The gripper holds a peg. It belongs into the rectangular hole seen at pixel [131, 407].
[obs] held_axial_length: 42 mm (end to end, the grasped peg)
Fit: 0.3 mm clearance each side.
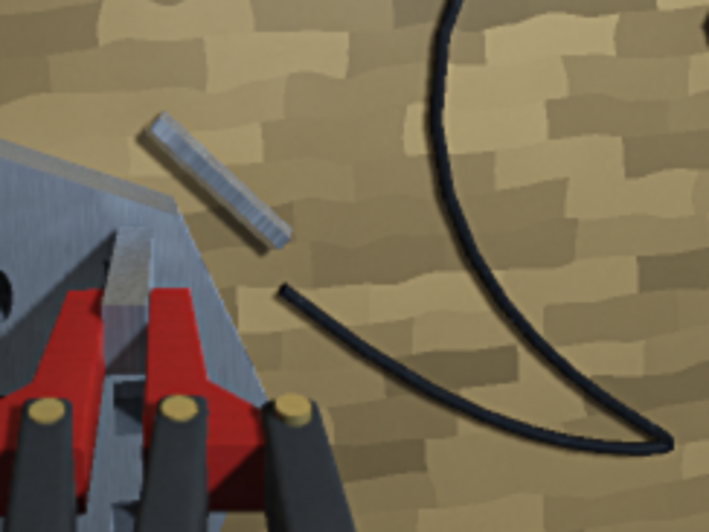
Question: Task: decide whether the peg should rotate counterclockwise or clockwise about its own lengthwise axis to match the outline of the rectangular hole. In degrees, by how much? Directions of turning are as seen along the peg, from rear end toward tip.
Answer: Counterclockwise, 1°
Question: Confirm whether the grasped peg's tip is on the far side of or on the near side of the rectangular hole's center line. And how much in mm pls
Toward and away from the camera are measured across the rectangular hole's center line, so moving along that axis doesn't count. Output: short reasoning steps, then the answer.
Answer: Tip at (136, 253), rectangular hole at (131, 407)
Gap along the axis ≈ 1.8 mm
Pushed straight in, it lands at (136, 250)
Its miss has a component of 154.8 px to the near side
Scale that way ≈ 4.25 px/mm
Offset = 154.8 / 4.25 = 36.4 mm
Answer: Near side, 36.4 mm
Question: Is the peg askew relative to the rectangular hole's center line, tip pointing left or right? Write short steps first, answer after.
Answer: Tip at (136, 253)
30 mm back along its center line: (129, 310)
If it were straight, that would be at (146, 309)
The difference has a component of 17.3 px left
At about 5.5 px/mm, that's 17.3 / 5.5 = 3.1 mm
Its rear end leans asin(3.1 / 30) = 6° that way, so its tip points right
Answer: Right
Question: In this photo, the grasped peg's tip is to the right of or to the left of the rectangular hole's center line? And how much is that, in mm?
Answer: Right, 5.5 mm
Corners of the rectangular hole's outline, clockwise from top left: (112, 382), (148, 379), (150, 432), (115, 436)
